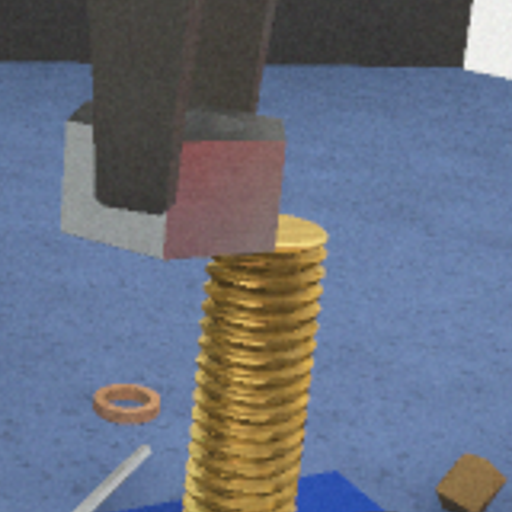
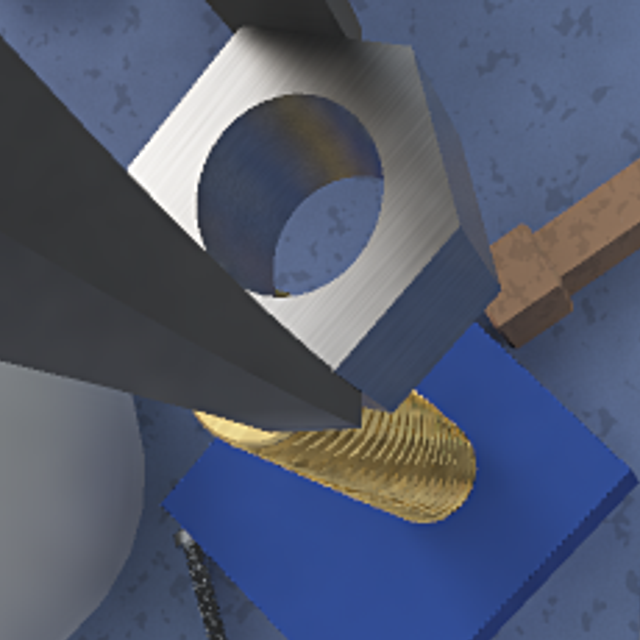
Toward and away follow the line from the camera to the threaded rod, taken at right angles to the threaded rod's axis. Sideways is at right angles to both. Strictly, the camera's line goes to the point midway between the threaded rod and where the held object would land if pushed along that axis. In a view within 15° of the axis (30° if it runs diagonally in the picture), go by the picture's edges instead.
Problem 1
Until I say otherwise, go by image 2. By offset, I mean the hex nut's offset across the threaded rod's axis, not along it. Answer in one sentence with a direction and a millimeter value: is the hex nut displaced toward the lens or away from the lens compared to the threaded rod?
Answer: It is displaced 4 mm toward the lens.
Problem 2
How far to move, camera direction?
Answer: 4 mm away from the camera.
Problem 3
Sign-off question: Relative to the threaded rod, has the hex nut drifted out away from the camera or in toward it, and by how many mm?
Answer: In toward the camera, 4 mm
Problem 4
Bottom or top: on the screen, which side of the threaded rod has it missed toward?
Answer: top
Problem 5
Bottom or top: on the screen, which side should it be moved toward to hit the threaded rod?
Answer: bottom
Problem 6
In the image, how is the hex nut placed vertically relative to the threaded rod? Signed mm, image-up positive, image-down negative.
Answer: +20 mm
